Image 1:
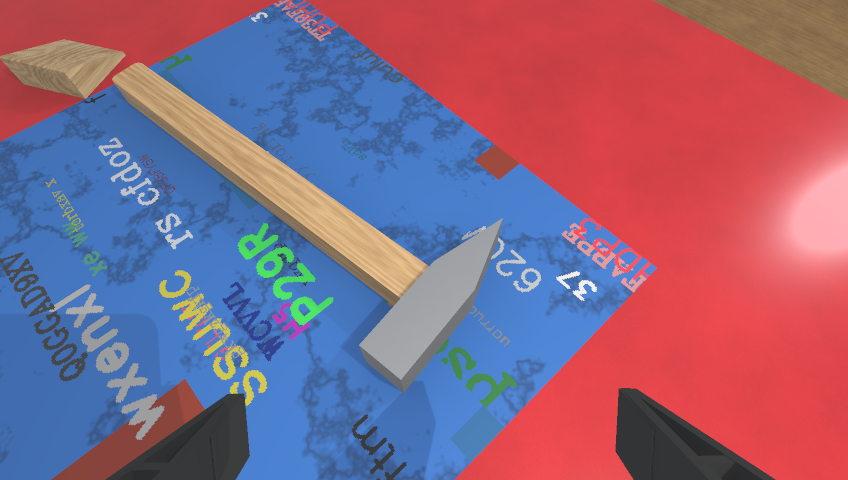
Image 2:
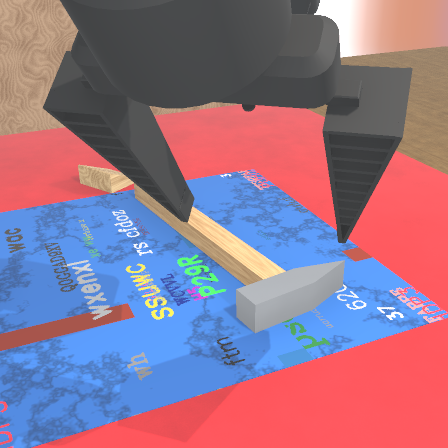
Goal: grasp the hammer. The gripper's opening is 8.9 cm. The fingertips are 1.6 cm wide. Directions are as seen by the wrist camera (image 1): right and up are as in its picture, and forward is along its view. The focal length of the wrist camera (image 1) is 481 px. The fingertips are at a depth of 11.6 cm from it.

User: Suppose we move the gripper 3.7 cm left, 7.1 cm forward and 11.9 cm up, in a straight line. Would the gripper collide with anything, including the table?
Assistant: No.

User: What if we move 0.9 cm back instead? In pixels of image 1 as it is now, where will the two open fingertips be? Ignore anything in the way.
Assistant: [232, 438] and [633, 433]

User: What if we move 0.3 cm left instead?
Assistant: [235, 425] and [604, 420]

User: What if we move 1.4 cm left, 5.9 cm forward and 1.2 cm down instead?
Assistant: [268, 395] and [513, 391]

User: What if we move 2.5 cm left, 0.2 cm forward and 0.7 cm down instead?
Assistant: [148, 450] and [511, 445]

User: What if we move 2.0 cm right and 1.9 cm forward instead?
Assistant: [341, 399] and [660, 395]

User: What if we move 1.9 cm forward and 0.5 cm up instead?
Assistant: [273, 382] and [591, 378]

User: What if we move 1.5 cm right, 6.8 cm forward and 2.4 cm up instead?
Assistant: [351, 294] and [584, 290]
